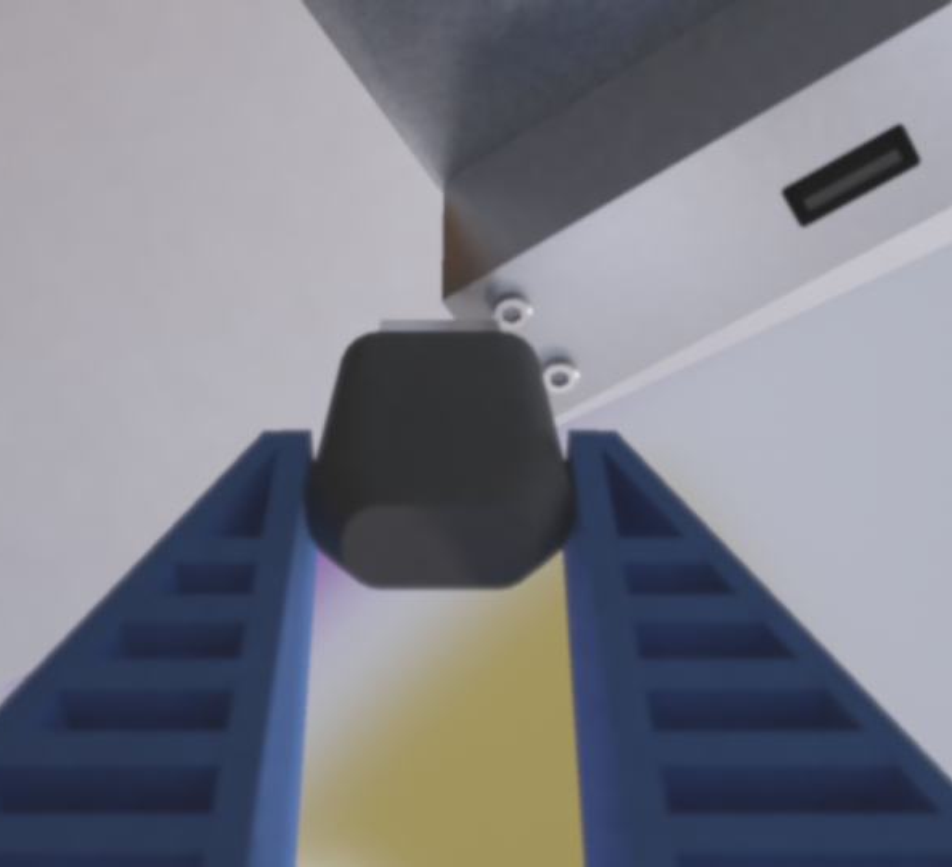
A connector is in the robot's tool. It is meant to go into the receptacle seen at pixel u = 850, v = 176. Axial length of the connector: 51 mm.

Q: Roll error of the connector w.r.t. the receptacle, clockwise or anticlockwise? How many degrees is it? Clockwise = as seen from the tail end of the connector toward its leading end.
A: clockwise, 34°
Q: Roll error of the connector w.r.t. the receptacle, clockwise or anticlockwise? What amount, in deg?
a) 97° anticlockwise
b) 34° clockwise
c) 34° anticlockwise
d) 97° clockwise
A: b
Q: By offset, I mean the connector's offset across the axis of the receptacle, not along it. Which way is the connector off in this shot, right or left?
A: It's off to the left.
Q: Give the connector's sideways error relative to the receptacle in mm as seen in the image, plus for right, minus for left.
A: -42 mm
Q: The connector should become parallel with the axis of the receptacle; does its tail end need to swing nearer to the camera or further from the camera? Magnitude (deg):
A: further, 15°
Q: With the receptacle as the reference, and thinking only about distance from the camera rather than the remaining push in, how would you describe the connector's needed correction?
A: Closer to the camera
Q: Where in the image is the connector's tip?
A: (439, 340)
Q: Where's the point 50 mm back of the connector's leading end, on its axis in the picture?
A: (439, 542)
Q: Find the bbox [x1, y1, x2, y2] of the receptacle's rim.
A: [778, 121, 923, 229]
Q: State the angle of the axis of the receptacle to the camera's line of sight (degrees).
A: 29°
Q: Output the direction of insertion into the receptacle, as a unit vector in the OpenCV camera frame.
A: [0.01, -0.58, 0.82]
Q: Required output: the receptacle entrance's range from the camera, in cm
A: 13.5 cm
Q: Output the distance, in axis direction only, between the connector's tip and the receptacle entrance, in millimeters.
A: 3 mm
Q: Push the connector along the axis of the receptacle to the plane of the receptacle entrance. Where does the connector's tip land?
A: (440, 323)
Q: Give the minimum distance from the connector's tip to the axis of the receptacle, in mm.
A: 43 mm
